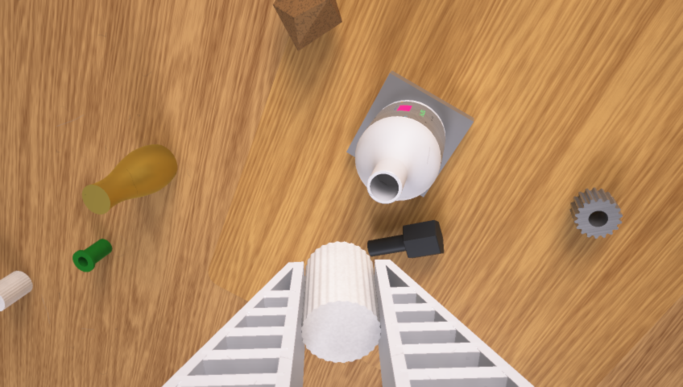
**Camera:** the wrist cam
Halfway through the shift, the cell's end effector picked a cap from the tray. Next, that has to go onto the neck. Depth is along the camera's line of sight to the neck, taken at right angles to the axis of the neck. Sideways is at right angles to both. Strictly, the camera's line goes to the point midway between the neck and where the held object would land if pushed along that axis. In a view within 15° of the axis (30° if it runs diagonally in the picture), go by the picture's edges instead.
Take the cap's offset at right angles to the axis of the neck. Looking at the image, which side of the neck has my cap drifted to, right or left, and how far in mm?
Left, 2 mm
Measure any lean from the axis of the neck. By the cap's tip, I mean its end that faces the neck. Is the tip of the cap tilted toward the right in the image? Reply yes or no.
no
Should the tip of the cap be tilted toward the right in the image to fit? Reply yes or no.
yes
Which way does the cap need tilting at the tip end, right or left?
Right
